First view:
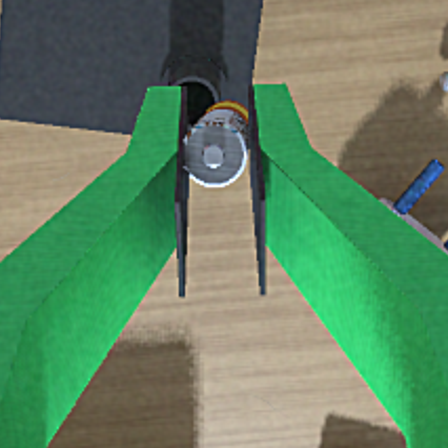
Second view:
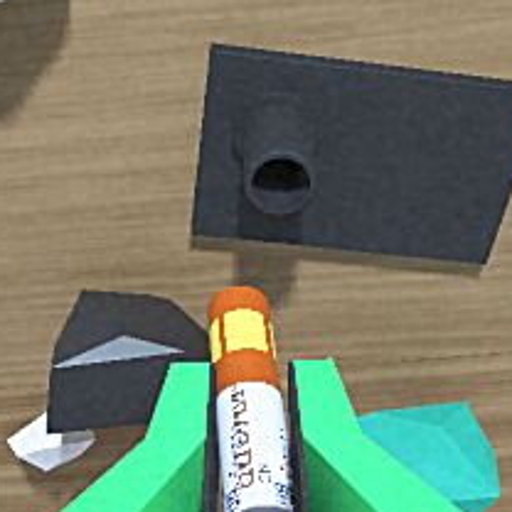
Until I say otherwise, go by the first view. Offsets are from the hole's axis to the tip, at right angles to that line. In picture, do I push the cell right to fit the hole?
No
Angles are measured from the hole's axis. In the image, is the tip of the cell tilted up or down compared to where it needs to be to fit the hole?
down
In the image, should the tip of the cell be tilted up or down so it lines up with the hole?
up
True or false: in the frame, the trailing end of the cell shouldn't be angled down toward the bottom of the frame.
False
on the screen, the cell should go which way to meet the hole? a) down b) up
a
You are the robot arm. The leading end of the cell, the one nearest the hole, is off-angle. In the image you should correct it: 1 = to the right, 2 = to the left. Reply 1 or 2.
2
